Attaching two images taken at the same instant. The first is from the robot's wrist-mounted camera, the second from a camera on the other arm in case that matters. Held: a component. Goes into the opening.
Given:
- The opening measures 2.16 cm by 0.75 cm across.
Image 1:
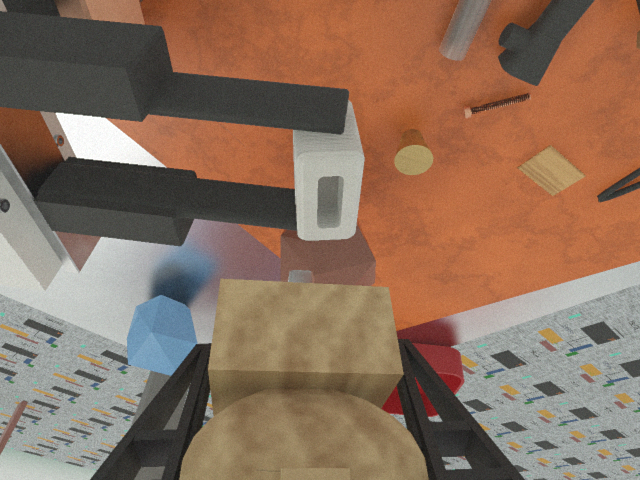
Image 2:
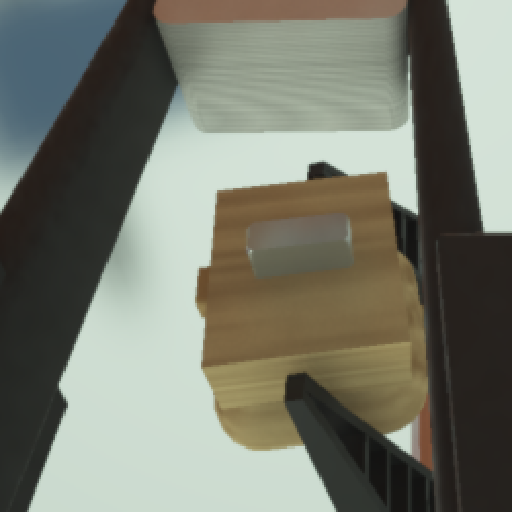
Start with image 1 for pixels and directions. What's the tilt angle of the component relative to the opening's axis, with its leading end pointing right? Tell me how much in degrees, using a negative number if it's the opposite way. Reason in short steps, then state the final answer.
Leading end at [297, 292]
30 mm back along its center line: [298, 408]
If it were straight, that would be at [303, 407]
The difference has a component of 5.6 px left
At about 4.63 px/mm, that's 5.6 / 4.63 = 1.2 mm
Its rear end leans asin(1.2 / 30) = 2° that way, so its leading end points right
Answer: 2
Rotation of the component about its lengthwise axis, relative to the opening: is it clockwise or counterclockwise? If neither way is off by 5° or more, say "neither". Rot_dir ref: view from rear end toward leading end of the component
clockwise
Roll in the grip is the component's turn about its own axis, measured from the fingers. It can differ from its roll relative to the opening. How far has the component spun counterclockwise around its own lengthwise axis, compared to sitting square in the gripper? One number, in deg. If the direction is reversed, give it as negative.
-7
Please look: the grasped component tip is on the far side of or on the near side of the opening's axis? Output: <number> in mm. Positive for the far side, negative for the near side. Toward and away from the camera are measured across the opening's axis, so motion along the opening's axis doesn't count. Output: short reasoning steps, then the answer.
Image 1: leading end at [297, 292], opening at [329, 203]
Image 2: leading end at [297, 230], opening at [306, 91]
Let g be the gap along the axis, d the offset away from image 1's camera, and s the offset to the right in image 1
s ≈ -11.3 mm
In image 1 it looks 21.7 mm out along the axis: 0.71 g + 0.71 d + 0.04 s = 21.7
In image 2 it looks -6.2 mm across the axis (right is positive): -0.96 d + 0.3 s = -6.2
Solving: g = 28.3 mm, d = 2.9 mm
Answer: 2.9
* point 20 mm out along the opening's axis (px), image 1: [336, 255]
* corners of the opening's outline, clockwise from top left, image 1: [318, 176], [344, 175], [340, 227], [316, 228]
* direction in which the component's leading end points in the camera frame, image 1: [-0.04, -0.75, 0.66]
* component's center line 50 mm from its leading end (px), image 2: [322, 343]
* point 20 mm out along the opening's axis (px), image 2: [317, 156]
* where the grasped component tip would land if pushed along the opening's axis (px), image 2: [277, 145]
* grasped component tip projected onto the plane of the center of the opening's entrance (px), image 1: [293, 214]
